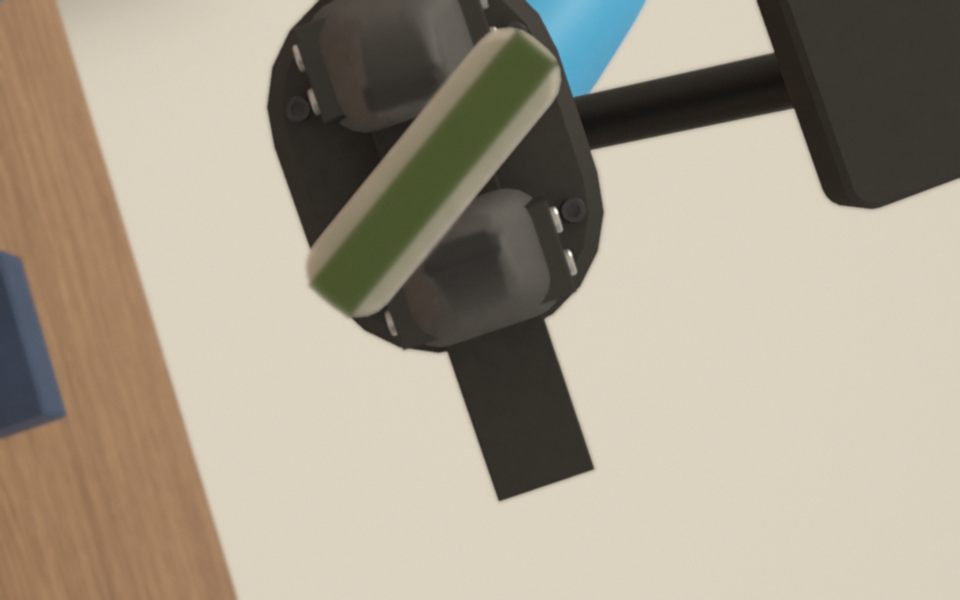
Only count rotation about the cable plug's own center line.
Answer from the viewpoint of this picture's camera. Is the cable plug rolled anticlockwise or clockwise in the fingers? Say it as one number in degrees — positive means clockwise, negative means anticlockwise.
-31.8

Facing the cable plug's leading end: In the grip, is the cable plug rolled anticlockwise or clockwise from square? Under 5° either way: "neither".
Anticlockwise

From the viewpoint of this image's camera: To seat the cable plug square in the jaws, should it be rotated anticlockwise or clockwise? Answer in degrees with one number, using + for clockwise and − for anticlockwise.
31.8
